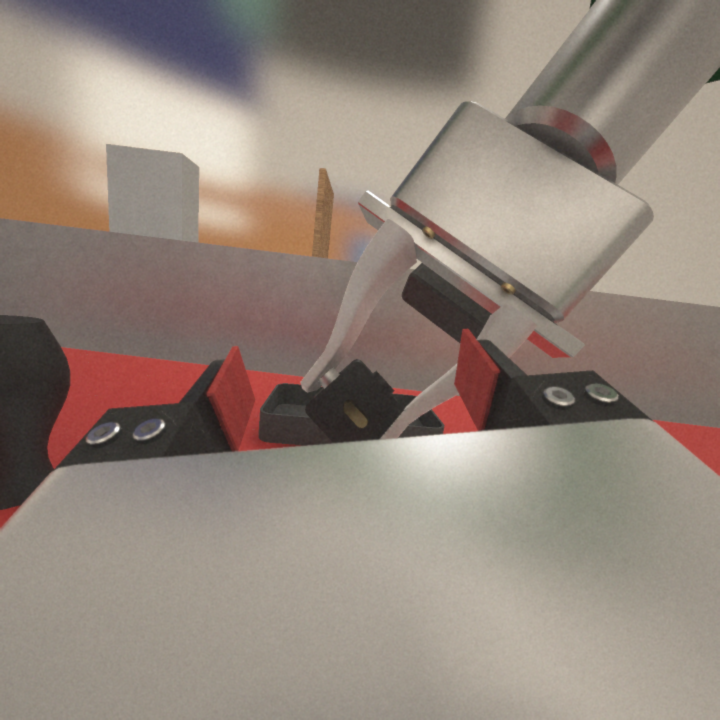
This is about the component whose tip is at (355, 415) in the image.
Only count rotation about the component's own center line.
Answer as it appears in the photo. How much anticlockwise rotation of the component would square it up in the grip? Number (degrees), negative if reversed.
8.1
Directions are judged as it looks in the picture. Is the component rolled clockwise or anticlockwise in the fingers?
clockwise
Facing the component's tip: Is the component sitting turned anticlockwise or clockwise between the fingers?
clockwise
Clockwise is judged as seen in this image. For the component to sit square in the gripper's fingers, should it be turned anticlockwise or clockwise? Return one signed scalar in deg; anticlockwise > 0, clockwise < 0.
8.1
